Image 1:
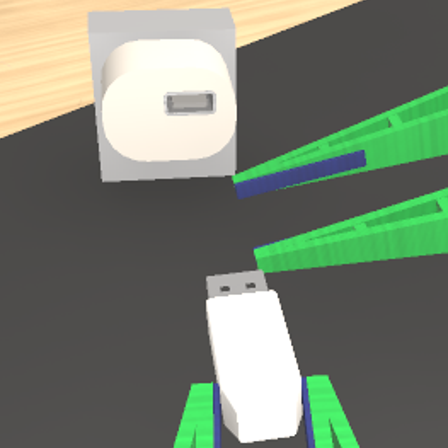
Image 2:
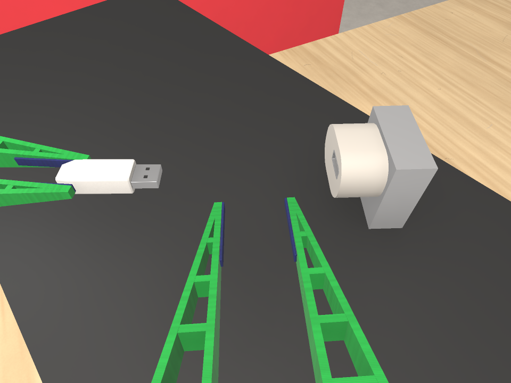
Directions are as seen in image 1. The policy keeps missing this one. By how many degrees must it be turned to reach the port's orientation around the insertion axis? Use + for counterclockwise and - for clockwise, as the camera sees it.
-4°
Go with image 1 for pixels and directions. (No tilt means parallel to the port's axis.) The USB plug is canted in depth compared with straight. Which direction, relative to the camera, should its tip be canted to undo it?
Toward the camera
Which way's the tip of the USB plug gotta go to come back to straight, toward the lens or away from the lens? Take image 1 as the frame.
Toward
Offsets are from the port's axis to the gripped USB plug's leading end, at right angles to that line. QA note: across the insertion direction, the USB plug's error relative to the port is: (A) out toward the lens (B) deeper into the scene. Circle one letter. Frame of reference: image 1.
B
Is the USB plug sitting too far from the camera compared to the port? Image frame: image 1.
Yes
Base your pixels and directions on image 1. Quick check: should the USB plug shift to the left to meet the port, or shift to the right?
It should shift to the left.
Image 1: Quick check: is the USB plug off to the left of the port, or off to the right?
It's off to the right.
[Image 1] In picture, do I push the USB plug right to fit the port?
No
